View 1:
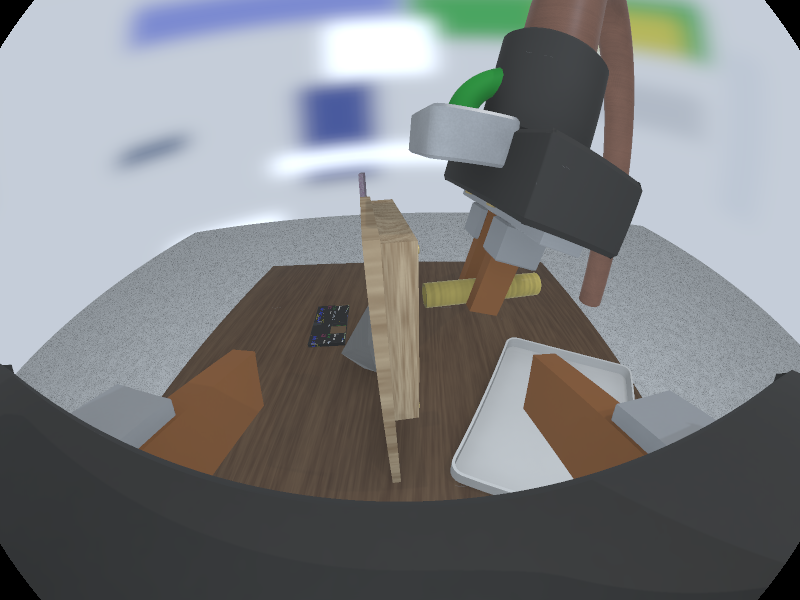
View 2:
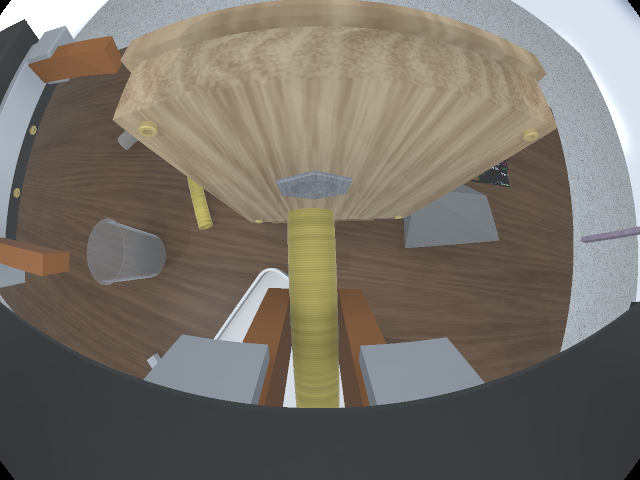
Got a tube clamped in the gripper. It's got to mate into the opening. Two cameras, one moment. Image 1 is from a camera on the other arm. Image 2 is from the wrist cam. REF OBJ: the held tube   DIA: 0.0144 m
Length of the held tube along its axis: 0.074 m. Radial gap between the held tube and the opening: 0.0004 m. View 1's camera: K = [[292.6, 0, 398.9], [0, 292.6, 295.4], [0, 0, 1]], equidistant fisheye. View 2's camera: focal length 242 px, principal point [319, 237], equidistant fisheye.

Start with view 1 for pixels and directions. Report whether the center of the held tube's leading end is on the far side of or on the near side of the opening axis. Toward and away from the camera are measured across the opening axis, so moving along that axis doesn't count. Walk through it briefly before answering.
View 1: tip at [424, 295], opening at [408, 300]
View 2: tip at [310, 213], opening at [314, 188]
Let g be the gap along the axis, d the offset away from view 1's camera, and s the offset downward in view 1
s ≈ -2.1 mm
In view 1 it looks 9.2 mm out along the axis: 0.99 g - 0.13 d = 9.2
In view 2 it looks -1.4 mm across the axis (right is positive): 0.86 d - 0.52 s = -1.4
Solving: g = 8.9 mm, d = -2.9 mm
=> Near side
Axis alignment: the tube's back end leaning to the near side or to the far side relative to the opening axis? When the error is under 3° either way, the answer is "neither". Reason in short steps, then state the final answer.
Tip at [424, 295]
50 mm back along its center line: [503, 287]
If it were straight, that would be at [503, 287]
The difference has a component of 0.0 px to the near side
At about 0.7 px/mm, that's 0.0 / 0.7 = 0.0 mm
Its back end leans asin(0.0 / 50) = 0° that way
=> neither
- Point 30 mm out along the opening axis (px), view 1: [458, 295]
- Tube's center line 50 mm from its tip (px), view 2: [316, 372]
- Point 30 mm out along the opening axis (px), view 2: [317, 281]
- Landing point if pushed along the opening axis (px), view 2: [309, 185]
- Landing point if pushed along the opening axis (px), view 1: [409, 297]
